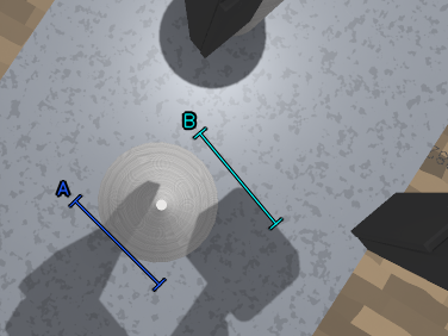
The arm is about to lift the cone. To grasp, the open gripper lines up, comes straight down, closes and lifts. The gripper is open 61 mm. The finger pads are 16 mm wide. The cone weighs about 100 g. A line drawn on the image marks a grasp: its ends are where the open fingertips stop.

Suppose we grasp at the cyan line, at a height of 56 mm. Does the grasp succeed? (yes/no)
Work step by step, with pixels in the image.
Open fingertips: [199, 133] and [275, 223]
Way in: clear.
Between the pads: nothing. They close 20 mm to the side of it.
Answer: no
